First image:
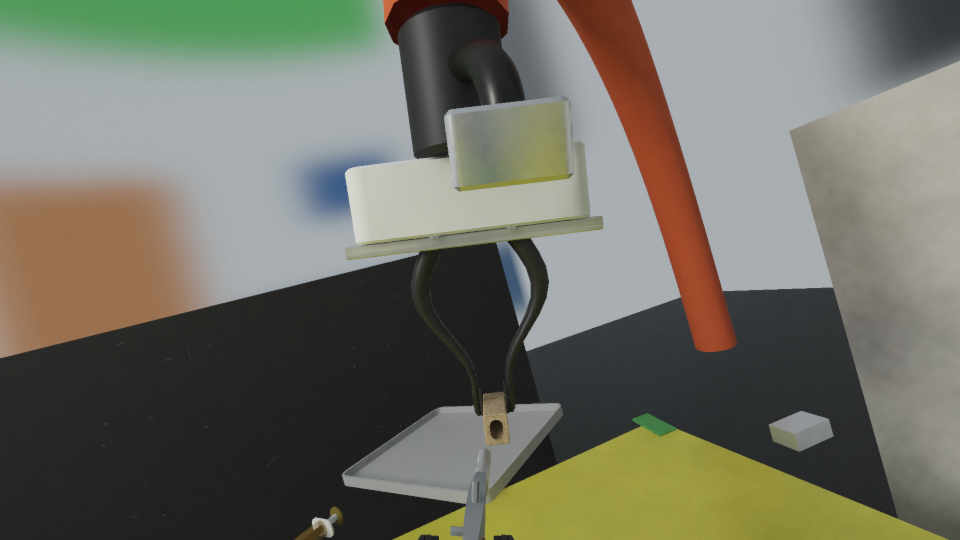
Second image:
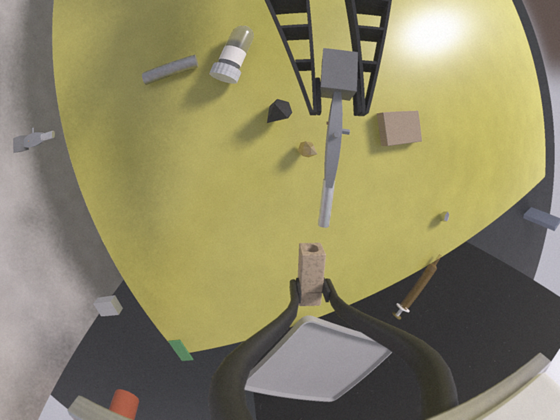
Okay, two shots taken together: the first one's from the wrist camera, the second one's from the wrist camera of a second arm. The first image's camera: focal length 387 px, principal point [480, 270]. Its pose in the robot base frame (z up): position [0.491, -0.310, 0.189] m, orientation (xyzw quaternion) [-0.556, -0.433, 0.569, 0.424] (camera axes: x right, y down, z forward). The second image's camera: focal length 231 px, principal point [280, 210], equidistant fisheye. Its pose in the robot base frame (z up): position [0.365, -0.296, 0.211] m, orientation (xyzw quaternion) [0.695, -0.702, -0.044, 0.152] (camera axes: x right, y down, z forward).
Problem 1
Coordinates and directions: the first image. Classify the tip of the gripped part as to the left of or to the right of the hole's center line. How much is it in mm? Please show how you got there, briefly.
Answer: Tip at [484, 457], hole at [496, 429]
Gap along the axis ≈ 8.7 mm
Pushed straight in, it lands at [484, 447]
Its miss has a component of 12.1 px to the left
Scale that way ≈ 2.27 px/mm
Offset = 12.1 / 2.27 = 5.3 mm
=> 5.3 mm left
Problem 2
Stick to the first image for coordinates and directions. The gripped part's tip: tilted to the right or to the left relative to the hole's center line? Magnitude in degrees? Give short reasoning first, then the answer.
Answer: Tip at [484, 457]
30 mm back along its center line: [478, 502]
If it were straight, that would be at [484, 502]
The difference has a component of 6.5 px to the left
At about 2.93 px/mm, that's 6.5 / 2.93 = 2.2 mm
Its back end leans asin(2.2 / 30) = 4° that way, so its tip points to the right
=> 4° right
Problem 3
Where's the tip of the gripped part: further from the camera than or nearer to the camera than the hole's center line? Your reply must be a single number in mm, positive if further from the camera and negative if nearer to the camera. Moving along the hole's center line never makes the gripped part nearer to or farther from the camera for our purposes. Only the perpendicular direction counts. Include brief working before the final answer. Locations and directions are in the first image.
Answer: The first image: tip at [484, 457], hole at [496, 429]
The second image: tip at [323, 225], hole at [311, 248]
Let g be the gap along the axis, d the offset away from the first image's camera, and s the offset to the right in the first image
s ≈ -5.4 mm
In the first image it looks 10.5 mm out along the axis: 0.41 g + 0.91 d + 0.03 s = 10.5
In the second image it looks 11.3 mm out along the axis: 0.92 g + 0.4 d - 0.03 s = 11.3
Solving: g = 8.7 mm, d = 7.8 mm
=> 7.8
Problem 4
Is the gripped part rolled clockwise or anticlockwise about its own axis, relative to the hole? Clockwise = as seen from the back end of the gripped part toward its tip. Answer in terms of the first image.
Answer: Clockwise
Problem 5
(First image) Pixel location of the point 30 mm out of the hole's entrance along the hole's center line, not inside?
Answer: [498, 466]
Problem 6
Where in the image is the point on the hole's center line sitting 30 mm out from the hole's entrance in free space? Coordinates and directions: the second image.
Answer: [314, 182]
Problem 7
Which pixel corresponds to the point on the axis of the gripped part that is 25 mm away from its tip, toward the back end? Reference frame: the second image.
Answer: [329, 172]
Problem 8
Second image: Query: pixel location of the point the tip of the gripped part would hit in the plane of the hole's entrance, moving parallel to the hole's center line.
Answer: [322, 242]
